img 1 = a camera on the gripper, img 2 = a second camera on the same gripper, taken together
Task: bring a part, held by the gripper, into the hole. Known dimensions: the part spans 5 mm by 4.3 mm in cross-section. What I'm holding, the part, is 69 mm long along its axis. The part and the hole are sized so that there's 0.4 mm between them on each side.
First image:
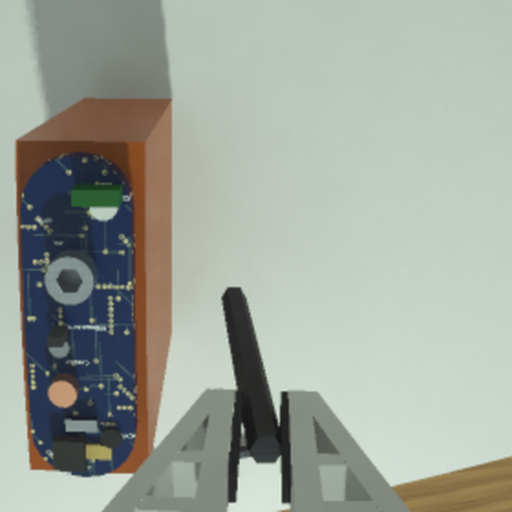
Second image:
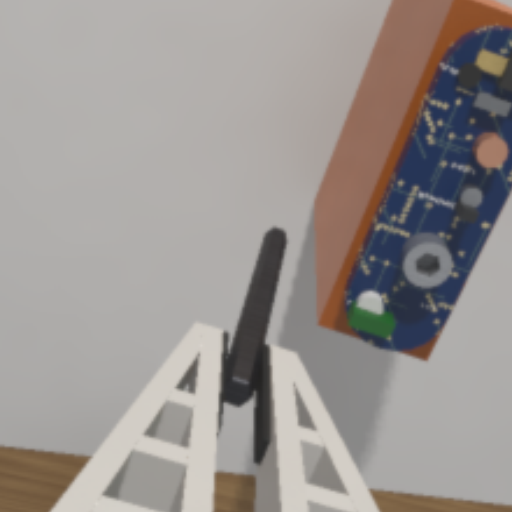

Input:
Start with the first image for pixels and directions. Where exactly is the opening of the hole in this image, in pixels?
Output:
(69, 281)
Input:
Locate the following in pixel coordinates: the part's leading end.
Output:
(233, 297)
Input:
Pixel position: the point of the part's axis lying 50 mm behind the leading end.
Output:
(254, 394)
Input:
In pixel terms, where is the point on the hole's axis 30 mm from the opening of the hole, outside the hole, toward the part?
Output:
(43, 325)
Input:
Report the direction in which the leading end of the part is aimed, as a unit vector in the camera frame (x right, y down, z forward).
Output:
[-0.08, -0.16, 0.98]
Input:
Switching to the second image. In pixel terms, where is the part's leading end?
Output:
(276, 237)
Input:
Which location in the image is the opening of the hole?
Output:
(427, 265)
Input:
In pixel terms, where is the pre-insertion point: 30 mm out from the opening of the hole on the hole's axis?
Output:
(447, 321)
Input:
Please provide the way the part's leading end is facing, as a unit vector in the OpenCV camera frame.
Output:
[0.14, -0.42, 0.90]
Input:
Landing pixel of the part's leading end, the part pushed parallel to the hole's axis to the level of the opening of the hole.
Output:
(277, 218)
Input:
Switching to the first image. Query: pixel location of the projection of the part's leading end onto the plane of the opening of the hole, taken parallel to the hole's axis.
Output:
(233, 279)
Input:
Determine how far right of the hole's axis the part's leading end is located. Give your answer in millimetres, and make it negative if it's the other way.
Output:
34
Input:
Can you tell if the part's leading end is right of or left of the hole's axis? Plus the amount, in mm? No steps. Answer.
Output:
Right, 34 mm
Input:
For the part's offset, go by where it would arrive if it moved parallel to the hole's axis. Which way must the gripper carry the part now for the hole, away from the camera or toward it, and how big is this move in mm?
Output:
Away from the camera, 10 mm.
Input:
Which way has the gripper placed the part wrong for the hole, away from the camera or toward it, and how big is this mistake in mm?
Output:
Toward the camera, 10 mm.
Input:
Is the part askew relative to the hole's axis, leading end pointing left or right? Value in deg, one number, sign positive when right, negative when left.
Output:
-3
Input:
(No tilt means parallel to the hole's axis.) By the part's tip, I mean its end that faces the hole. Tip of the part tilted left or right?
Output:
Left
